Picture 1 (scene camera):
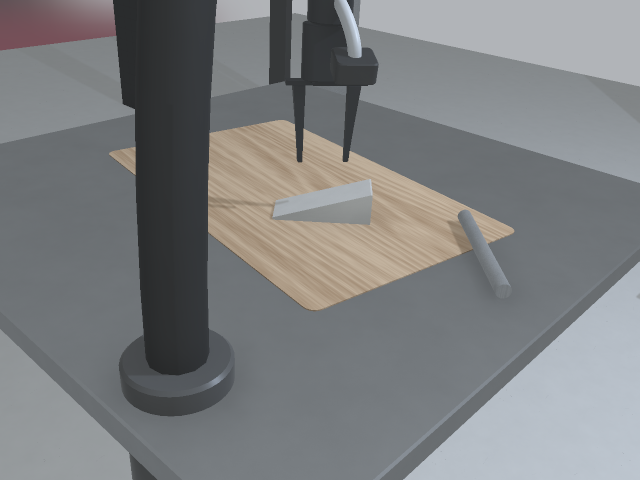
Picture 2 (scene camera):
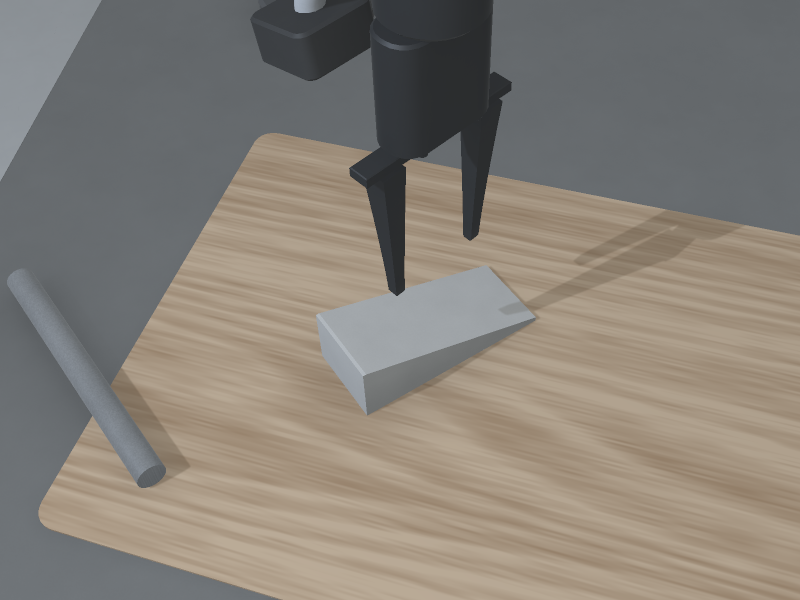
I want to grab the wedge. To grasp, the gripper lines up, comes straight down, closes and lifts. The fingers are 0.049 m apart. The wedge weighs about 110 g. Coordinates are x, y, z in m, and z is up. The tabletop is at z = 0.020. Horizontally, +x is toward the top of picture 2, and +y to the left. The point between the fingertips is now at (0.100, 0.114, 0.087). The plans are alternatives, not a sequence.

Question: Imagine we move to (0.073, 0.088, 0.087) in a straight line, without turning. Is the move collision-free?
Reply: Yes

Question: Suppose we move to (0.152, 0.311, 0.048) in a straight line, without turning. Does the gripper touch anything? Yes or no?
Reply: No
